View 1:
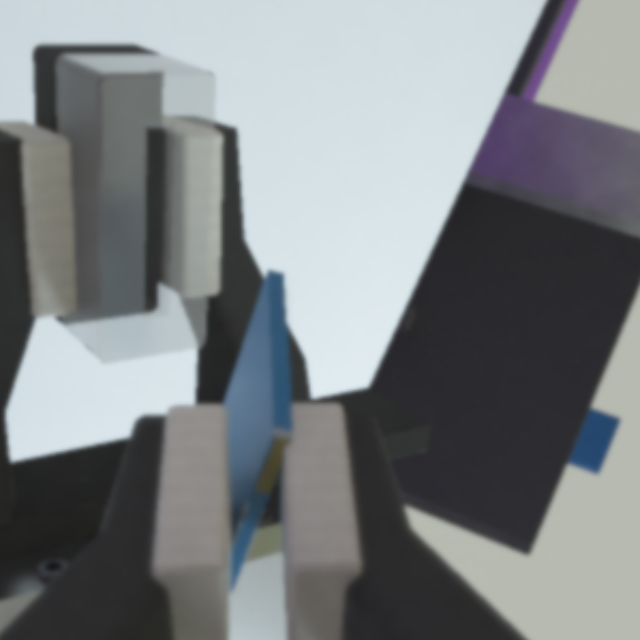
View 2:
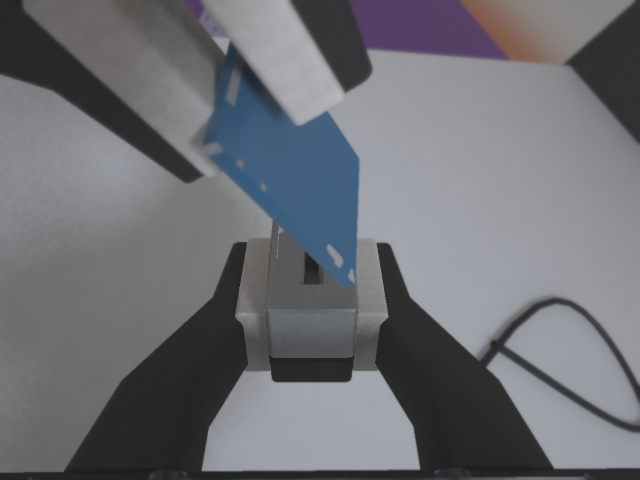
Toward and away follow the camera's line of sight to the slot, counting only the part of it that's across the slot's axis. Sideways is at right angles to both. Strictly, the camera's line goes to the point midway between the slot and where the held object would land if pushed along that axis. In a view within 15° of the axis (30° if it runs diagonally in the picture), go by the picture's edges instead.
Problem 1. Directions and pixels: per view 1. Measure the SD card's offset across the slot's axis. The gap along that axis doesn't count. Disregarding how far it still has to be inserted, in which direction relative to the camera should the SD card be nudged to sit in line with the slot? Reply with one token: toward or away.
toward
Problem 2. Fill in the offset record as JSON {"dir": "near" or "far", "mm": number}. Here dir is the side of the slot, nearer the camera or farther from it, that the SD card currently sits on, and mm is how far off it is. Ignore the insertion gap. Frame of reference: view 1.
{"dir": "far", "mm": 12.6}
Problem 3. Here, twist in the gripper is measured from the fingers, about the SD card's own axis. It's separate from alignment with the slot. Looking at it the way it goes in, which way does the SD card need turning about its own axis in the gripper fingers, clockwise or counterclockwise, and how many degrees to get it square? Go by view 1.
16° counterclockwise
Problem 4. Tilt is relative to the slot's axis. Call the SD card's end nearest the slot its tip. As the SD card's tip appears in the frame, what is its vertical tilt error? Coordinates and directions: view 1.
Tip tilted up
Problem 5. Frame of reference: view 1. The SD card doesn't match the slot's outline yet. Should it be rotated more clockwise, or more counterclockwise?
It should be rotated more counterclockwise.
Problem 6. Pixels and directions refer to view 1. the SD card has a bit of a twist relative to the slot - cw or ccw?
cw
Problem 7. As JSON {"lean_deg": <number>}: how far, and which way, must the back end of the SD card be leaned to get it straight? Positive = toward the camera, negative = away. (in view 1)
{"lean_deg": -18}
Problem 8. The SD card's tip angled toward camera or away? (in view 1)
away
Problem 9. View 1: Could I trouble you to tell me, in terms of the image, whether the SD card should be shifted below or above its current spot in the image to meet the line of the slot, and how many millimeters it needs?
Above, 6.4 mm
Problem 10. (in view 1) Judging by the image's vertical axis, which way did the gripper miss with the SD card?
Down
